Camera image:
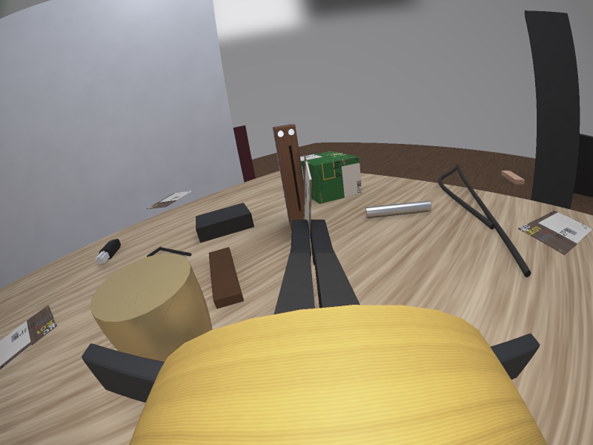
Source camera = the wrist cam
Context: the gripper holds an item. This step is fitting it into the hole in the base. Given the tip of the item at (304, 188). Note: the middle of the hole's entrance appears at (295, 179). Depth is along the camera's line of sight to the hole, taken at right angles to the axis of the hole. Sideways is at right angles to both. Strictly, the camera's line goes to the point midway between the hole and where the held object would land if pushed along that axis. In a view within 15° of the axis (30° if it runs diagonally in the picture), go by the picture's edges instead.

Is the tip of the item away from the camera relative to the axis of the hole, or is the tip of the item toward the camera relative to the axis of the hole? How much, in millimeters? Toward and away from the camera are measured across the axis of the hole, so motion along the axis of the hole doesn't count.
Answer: Away, 10 mm

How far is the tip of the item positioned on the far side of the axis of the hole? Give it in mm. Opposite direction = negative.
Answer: 10

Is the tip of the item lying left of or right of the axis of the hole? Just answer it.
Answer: Right

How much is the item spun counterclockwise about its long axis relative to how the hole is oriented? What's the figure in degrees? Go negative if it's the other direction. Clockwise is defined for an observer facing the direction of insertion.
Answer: -8.7

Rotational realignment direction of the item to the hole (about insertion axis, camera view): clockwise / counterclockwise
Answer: counterclockwise

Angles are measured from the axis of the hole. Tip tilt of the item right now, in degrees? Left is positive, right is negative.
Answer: -5.9°
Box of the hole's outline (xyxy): [289, 146, 301, 210]
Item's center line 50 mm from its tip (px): (306, 209)
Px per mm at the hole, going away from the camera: 1.2
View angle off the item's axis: 15.0°

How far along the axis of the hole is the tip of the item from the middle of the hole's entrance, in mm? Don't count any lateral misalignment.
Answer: Can't tell exactly from nearly end-on: probably 0 to 19 mm. A look from the side would help.
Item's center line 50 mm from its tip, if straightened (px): (316, 208)
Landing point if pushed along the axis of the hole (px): (304, 187)
